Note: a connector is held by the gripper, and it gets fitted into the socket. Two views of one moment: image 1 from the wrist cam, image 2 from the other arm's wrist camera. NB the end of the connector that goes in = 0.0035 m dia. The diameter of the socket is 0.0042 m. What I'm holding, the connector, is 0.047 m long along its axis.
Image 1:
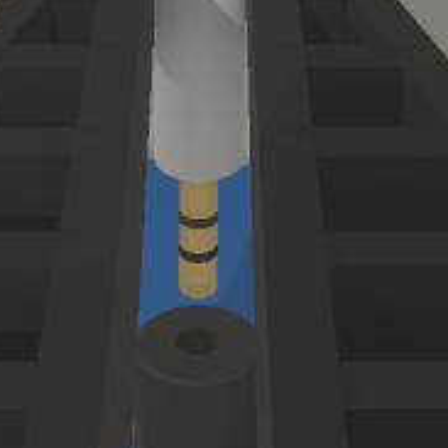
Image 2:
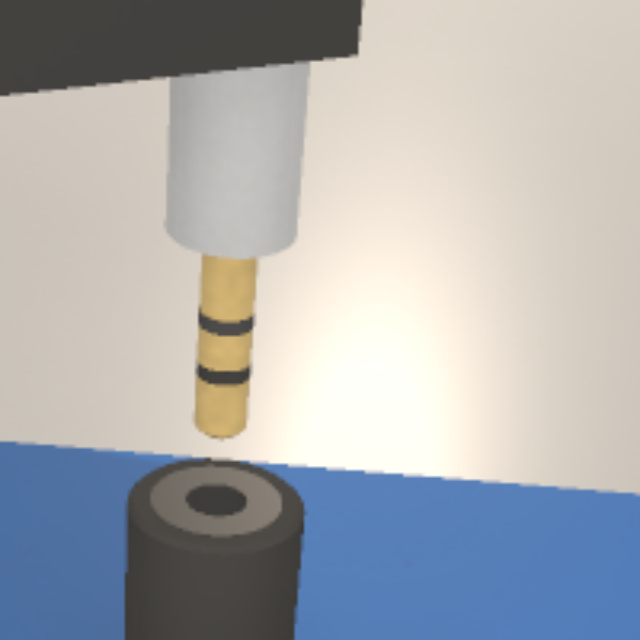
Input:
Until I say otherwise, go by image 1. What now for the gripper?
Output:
It's lined up and straight, so guide it straight in.
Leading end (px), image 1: (197, 291)
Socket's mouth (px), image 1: (197, 341)
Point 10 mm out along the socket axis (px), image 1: (197, 248)
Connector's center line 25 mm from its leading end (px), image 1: (200, 47)
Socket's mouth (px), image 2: (216, 500)
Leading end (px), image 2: (220, 429)
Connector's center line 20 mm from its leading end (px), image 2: (236, 134)
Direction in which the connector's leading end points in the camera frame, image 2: [-0.08, 0.78, 0.62]
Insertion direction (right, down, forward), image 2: [-0.08, 0.78, 0.62]
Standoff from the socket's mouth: 5.5 mm
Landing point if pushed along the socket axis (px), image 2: (216, 500)
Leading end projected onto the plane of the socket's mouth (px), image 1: (197, 341)
